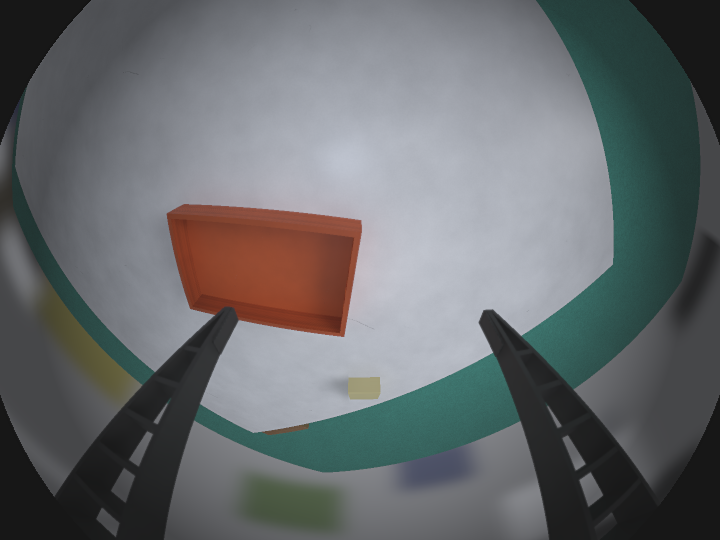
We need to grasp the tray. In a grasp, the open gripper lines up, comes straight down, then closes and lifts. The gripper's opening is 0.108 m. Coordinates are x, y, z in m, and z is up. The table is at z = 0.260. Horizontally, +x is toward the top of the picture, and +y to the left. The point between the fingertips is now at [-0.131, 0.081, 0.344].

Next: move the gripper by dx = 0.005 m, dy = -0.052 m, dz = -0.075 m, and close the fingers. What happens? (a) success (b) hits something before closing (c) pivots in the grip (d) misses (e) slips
b
